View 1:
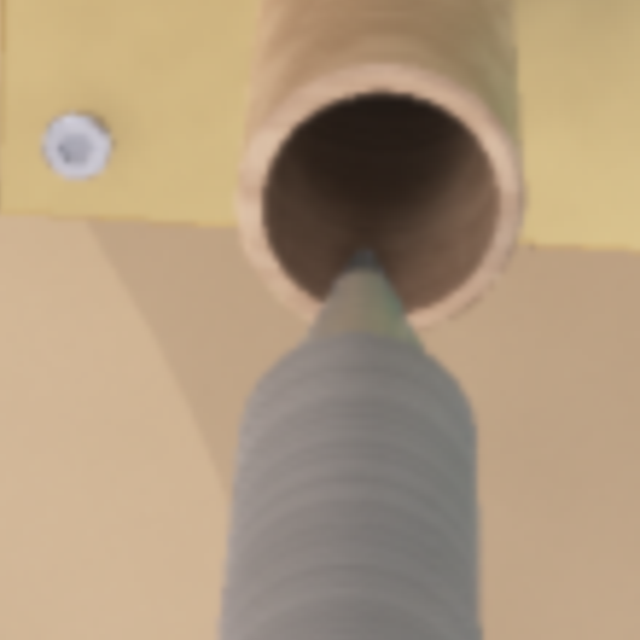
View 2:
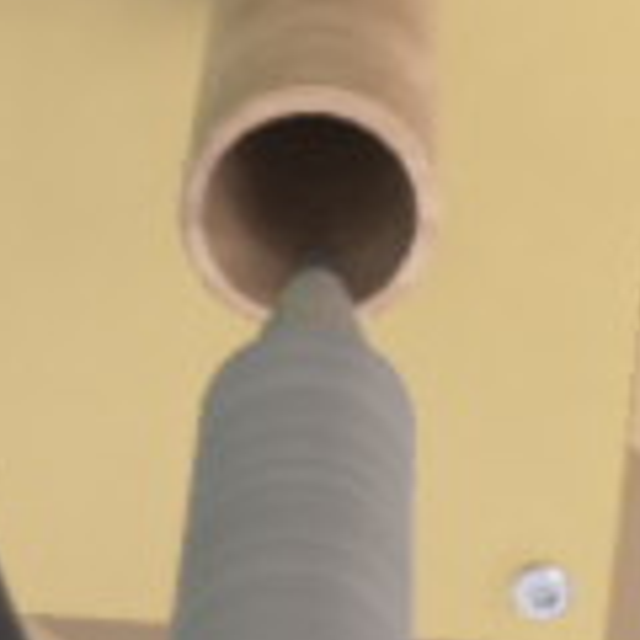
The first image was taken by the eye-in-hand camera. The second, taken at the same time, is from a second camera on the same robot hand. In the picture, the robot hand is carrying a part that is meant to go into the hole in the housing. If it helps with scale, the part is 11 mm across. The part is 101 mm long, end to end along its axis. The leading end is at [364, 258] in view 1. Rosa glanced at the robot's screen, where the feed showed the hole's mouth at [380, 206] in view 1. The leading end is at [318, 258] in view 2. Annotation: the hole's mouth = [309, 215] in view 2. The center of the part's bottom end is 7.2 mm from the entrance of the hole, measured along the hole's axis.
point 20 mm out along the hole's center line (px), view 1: [376, 350]
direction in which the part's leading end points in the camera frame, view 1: [0.09, -0.49, 0.87]
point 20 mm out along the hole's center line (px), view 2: [297, 349]
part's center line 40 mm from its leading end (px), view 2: [296, 570]
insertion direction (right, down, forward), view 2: [0.09, -0.49, 0.87]
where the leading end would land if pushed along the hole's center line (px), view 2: [321, 212]
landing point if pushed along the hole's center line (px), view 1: [366, 209]

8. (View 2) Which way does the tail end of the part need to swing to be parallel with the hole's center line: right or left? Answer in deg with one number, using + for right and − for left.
-0.1
